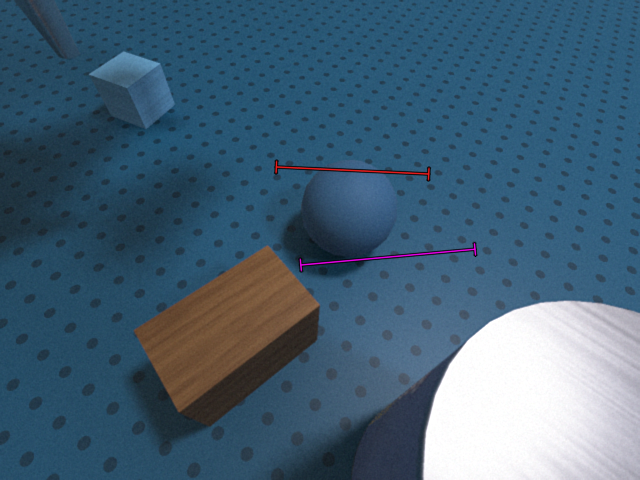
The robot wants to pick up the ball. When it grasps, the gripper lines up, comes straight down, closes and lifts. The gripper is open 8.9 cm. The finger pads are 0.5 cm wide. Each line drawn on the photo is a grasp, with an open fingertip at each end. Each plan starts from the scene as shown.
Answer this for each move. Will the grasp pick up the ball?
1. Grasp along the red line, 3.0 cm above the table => No.
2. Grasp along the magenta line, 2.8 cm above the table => No.
